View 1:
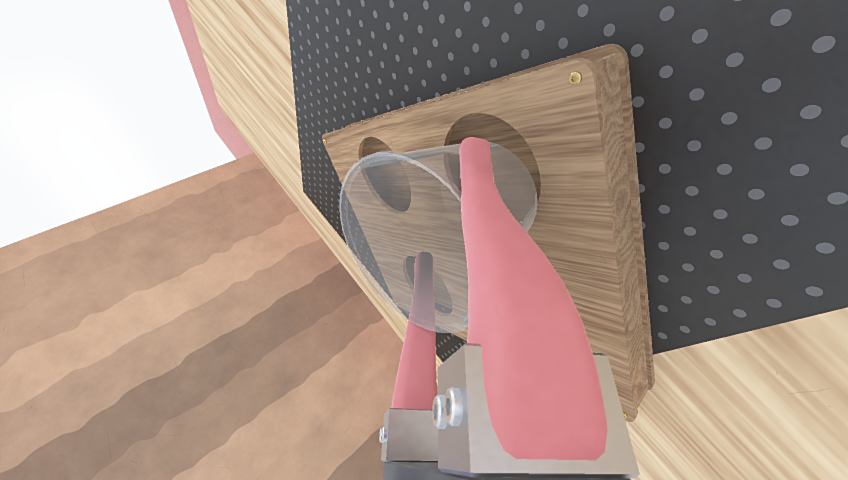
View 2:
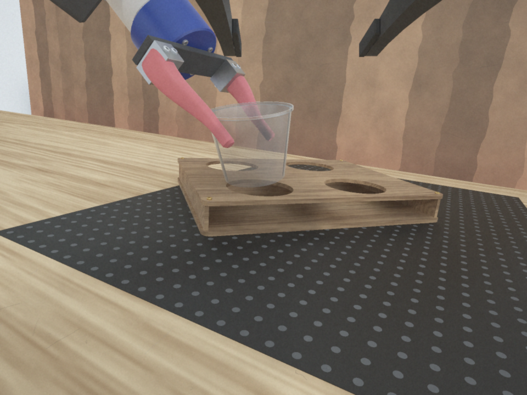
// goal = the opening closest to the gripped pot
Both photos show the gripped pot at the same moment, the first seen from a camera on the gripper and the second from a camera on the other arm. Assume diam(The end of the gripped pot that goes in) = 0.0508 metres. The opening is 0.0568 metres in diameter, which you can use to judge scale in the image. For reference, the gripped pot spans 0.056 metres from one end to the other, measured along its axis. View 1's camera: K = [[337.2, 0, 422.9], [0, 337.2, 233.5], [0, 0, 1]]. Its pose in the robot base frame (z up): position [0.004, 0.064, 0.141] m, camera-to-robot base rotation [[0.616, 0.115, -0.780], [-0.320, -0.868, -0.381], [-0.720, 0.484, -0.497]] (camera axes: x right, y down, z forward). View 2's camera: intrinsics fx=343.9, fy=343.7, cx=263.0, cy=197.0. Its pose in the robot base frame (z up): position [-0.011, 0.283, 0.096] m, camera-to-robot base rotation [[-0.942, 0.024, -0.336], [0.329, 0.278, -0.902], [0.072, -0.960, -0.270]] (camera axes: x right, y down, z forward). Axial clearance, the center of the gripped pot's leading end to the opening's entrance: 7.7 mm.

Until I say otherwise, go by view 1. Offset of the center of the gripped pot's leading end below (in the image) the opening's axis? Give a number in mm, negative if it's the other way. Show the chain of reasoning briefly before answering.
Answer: Leading end at (484, 195), opening at (486, 173)
Gap along the axis ≈ 7.7 mm
Pushed straight in, it lands at (494, 189)
Its miss has a component of 17.1 px down in the image
Scale that way ≈ 2.1 px/mm
Offset = 17.1 / 2.1 = 8.1 mm
=> 8.1

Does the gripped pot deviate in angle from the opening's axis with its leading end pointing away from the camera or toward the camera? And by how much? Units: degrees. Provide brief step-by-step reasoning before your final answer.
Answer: Leading end at (484, 195)
50 mm back along its center line: (416, 242)
If it were straight, that would be at (404, 250)
The difference has a component of 11.9 px toward the camera
At about 1.19 px/mm, that's 11.9 / 1.19 = 10.0 mm
Its rear end leans asin(10.0 / 50) = 12° that way, so its leading end points away from the camera
=> Away, 12°

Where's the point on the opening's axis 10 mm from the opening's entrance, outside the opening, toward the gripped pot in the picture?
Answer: (472, 182)

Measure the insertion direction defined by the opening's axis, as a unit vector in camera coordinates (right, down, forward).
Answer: [0.72, -0.48, 0.50]

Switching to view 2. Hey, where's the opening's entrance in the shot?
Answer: (259, 187)

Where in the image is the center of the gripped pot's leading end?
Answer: (254, 176)

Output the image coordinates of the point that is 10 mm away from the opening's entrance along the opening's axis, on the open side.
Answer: (260, 175)

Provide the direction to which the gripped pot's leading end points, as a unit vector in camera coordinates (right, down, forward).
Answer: [0.07, 0.91, 0.40]

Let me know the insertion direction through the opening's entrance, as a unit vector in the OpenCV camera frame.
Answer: [-0.07, 0.96, 0.27]

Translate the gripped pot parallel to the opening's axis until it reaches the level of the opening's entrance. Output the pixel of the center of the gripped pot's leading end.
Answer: (254, 184)

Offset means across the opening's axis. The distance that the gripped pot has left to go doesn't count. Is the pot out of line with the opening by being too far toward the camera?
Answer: No
